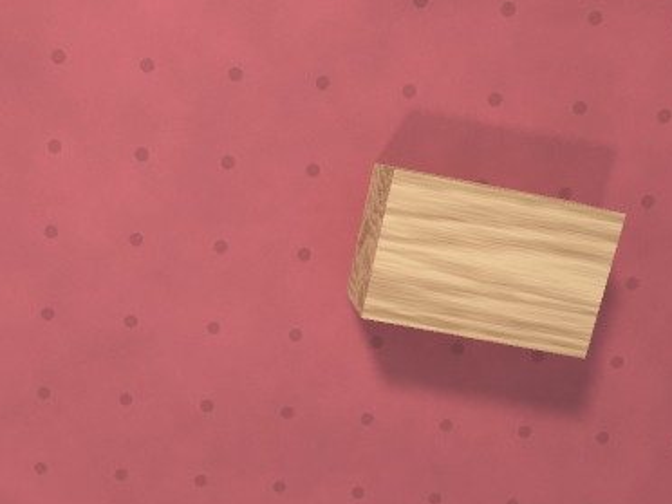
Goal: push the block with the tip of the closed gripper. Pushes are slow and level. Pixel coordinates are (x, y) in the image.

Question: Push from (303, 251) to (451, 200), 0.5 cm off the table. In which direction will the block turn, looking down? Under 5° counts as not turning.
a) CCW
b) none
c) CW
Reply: c
